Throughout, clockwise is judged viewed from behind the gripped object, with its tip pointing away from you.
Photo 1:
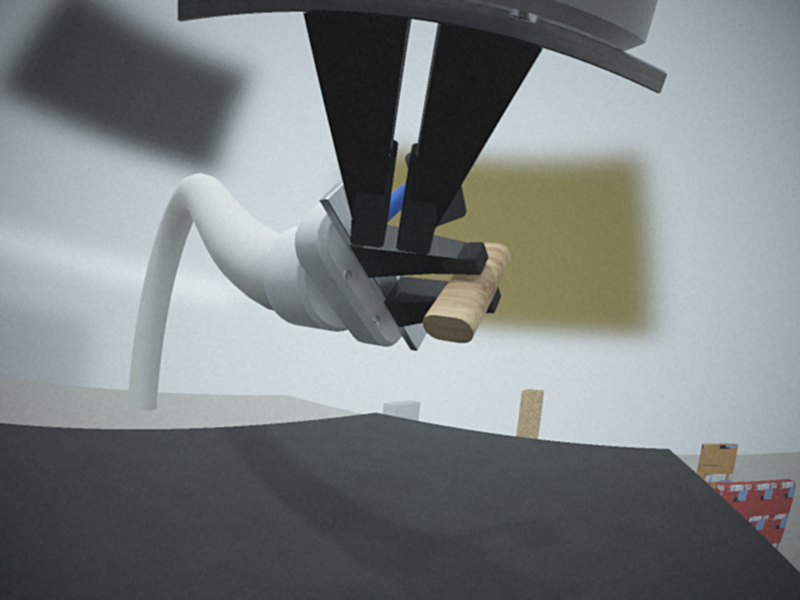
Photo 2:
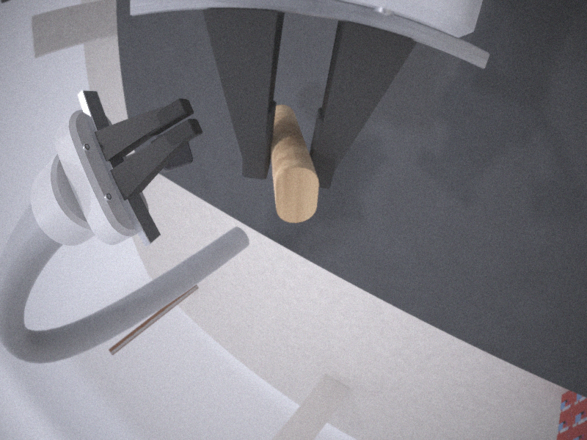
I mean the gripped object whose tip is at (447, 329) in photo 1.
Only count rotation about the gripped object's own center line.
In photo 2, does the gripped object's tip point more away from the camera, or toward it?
away
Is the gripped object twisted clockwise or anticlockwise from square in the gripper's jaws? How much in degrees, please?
6.7° anticlockwise
